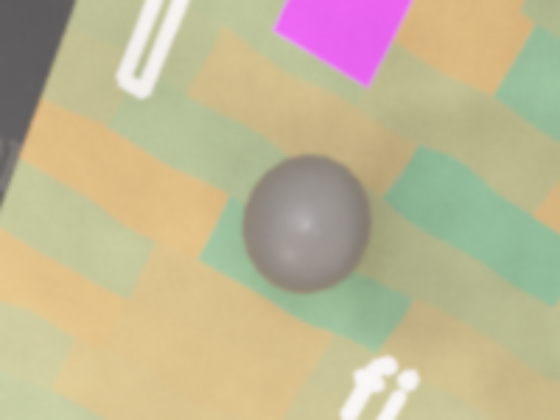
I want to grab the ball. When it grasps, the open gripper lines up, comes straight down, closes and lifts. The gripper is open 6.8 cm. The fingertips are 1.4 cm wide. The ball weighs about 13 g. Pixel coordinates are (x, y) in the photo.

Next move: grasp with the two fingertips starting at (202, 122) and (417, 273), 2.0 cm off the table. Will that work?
Yes.
